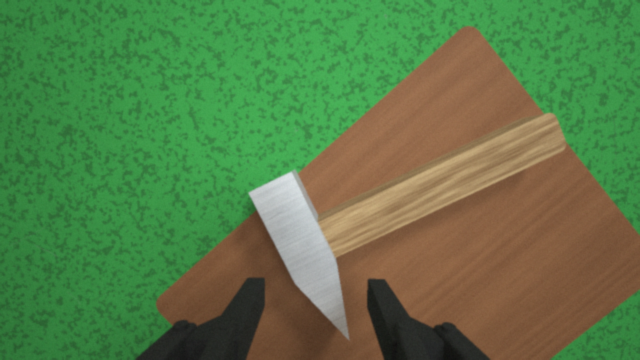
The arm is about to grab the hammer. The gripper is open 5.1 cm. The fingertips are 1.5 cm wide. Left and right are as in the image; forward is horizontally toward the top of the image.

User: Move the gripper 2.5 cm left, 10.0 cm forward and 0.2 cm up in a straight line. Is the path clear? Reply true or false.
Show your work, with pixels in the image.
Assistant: Path of the gripper's tip: [316, 292] to [261, 86]
Height above the table: 5.2 cm to 5.4 cm
Nothing is in the way.
Answer: true
